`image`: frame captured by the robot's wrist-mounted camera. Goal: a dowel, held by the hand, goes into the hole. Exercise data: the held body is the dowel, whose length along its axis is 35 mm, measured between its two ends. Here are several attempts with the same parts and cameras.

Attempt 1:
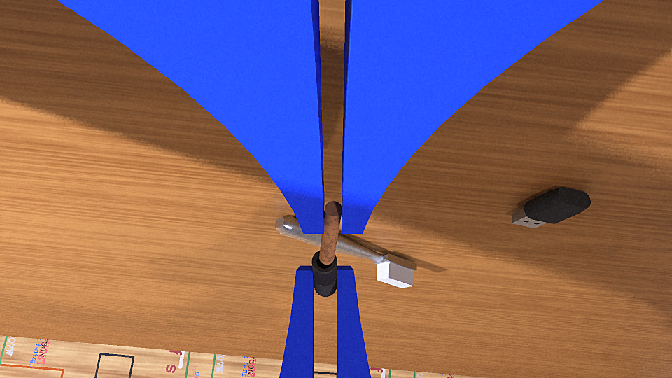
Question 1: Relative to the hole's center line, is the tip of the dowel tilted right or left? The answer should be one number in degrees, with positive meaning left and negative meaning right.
4
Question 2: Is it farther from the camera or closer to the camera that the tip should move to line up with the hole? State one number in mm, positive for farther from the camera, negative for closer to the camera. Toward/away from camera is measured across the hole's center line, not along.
-0.9

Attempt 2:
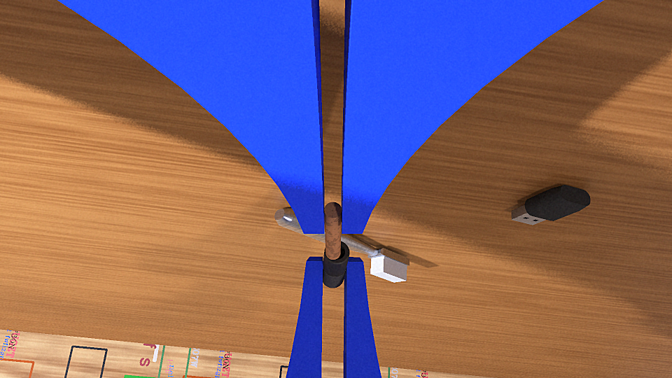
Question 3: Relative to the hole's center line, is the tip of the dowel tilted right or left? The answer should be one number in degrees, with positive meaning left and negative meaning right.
-3
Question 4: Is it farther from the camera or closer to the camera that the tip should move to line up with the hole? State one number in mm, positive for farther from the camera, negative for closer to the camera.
0.6

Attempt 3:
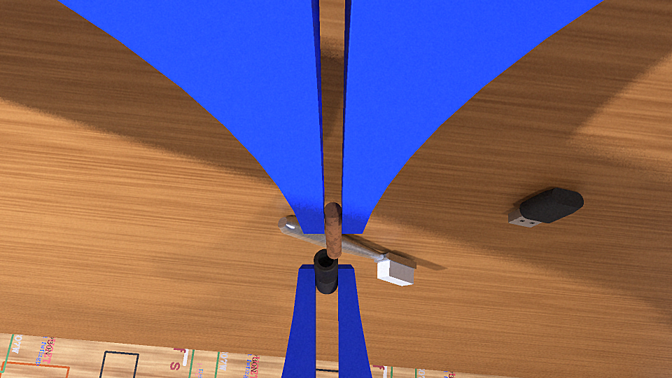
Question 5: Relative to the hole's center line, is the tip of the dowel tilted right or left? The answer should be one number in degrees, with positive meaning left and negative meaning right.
0
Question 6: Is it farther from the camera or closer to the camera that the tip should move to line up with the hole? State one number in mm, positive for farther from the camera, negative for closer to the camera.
0.3

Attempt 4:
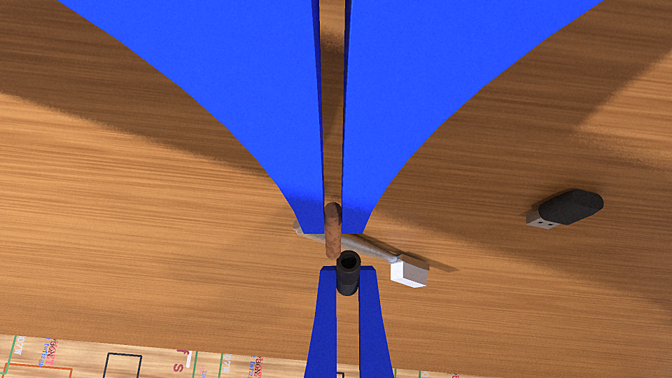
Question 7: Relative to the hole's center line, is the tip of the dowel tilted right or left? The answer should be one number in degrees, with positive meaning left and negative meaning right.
0
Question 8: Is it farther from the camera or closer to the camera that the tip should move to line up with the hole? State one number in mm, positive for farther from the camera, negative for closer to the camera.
-0.4

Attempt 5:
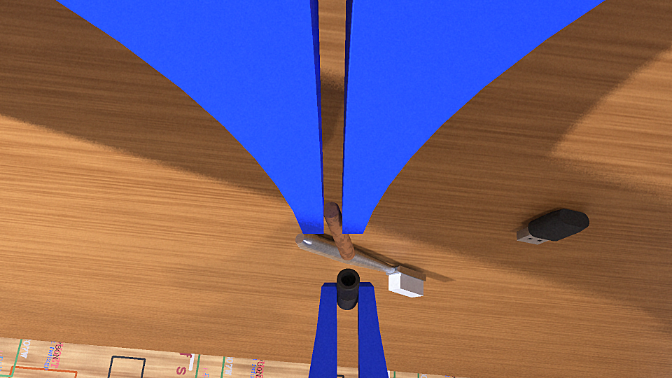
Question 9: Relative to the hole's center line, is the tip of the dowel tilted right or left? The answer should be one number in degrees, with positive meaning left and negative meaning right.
-9
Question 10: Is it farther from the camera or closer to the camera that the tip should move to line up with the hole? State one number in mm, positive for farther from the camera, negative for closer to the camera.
-1.0

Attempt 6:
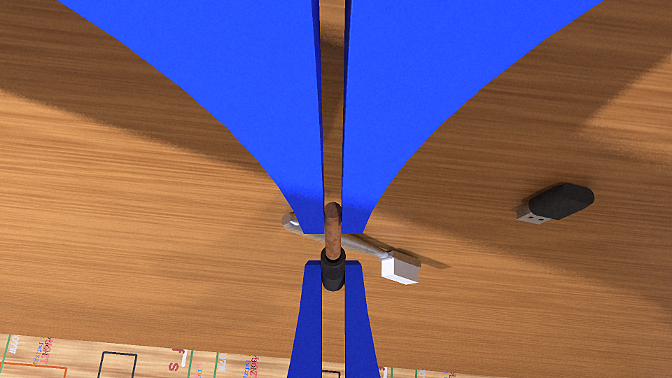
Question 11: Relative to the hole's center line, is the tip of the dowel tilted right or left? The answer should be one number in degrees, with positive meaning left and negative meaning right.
0
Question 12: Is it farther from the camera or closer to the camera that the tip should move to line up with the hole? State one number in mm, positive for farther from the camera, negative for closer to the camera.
0.0

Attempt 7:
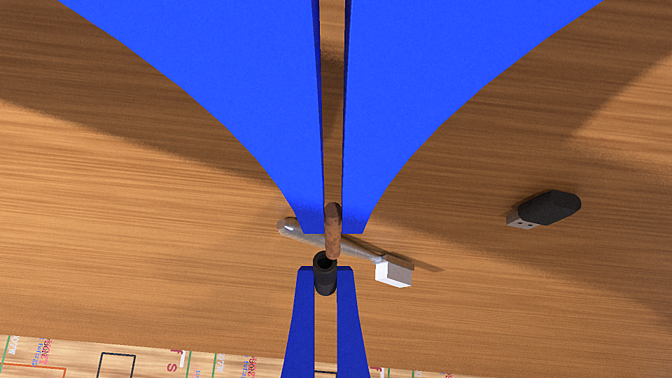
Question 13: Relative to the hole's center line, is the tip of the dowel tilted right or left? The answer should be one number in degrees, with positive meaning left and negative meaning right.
0
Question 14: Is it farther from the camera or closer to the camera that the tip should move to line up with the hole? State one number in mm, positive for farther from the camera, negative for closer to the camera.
0.1

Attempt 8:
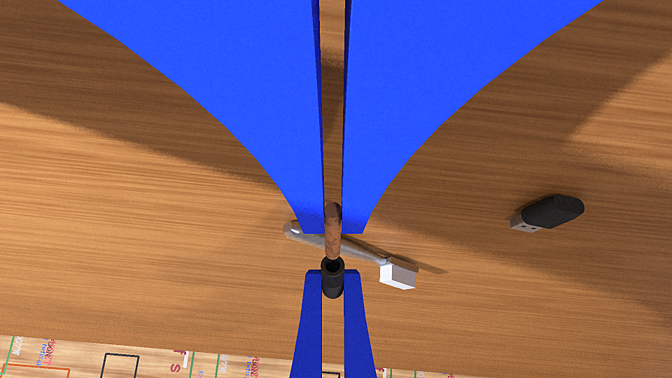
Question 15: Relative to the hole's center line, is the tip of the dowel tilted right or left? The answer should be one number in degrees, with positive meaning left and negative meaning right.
0
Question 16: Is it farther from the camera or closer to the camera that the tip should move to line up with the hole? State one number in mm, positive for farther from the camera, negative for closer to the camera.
0.1
